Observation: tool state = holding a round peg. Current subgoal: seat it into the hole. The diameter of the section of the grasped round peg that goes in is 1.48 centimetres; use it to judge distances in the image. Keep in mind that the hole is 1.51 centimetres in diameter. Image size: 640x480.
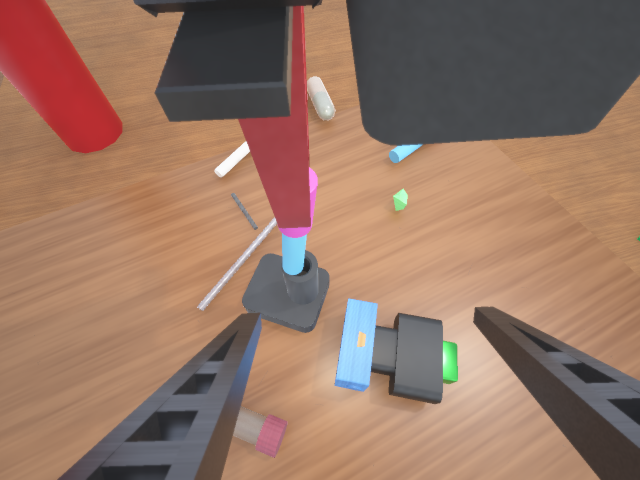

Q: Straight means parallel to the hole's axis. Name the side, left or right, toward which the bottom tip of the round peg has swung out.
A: left
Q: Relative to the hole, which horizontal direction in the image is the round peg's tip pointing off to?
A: Left
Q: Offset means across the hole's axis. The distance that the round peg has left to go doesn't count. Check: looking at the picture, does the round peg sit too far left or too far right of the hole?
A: Too far left
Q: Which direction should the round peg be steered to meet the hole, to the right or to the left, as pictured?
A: It should be steered to the right.
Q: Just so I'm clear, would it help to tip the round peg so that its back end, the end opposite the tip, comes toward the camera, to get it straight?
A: No
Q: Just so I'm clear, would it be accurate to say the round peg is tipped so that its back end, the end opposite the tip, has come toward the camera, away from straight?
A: Yes
